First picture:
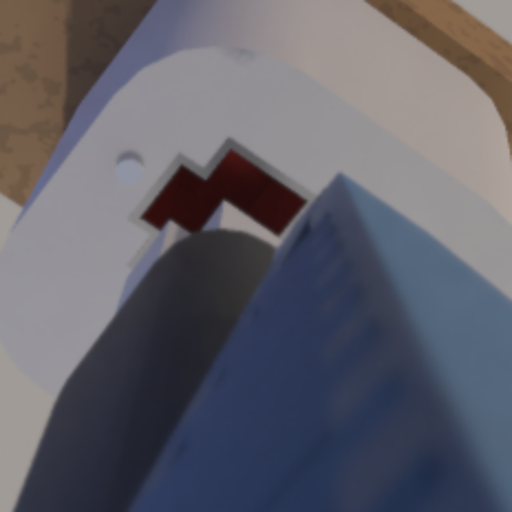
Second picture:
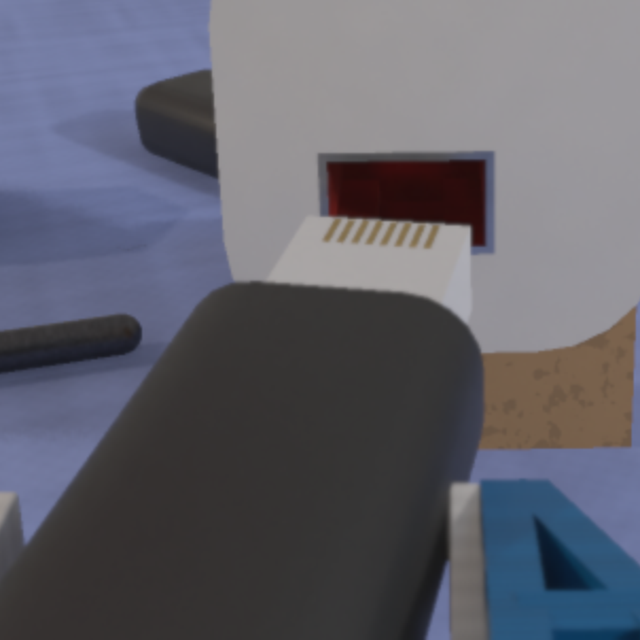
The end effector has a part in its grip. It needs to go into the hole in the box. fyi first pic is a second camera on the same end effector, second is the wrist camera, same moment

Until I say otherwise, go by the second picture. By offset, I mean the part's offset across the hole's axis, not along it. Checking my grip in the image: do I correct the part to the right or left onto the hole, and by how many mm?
Right, 1.0 mm
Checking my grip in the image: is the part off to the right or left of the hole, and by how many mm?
Left, 1.0 mm
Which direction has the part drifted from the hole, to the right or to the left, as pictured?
It has drifted to the left.
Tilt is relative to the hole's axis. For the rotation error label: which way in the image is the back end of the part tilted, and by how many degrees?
Left, 10.6°
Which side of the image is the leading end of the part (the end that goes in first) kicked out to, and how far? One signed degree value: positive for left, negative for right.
-10.6°
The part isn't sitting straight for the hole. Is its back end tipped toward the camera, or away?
Away
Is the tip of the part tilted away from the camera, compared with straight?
No
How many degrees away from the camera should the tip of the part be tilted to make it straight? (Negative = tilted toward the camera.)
3.8°
